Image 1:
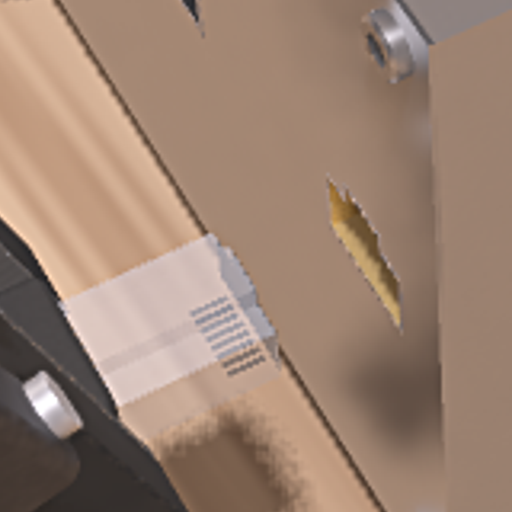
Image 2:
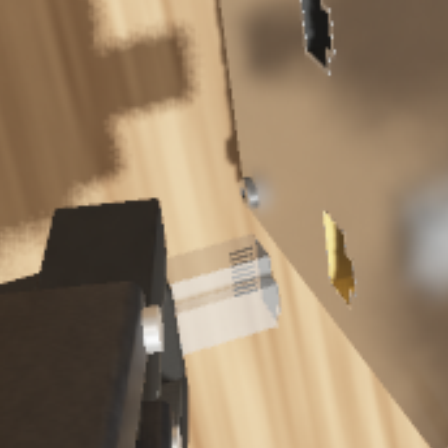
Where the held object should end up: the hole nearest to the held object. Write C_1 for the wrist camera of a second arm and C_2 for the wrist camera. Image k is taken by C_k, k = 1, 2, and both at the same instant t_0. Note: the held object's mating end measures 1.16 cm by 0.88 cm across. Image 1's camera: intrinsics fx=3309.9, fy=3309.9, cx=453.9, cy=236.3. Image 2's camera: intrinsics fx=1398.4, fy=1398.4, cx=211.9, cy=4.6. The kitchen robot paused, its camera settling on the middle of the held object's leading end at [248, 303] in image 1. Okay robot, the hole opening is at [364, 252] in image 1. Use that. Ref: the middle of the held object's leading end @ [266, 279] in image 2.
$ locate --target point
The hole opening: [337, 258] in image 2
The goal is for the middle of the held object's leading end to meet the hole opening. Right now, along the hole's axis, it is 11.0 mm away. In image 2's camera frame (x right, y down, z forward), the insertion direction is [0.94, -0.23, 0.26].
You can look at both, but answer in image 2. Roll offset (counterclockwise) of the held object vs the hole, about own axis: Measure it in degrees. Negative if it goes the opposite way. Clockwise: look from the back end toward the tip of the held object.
0

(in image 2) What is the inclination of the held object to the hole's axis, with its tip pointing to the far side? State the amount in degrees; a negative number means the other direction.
0
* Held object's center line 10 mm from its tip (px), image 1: [141, 353]
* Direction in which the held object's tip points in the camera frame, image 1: [0.87, -0.41, 0.27]
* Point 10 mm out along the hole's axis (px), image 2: [272, 277]
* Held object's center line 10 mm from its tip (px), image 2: [199, 298]
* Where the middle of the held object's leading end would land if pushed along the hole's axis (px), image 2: [337, 258]
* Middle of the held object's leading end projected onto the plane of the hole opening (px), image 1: [363, 249]
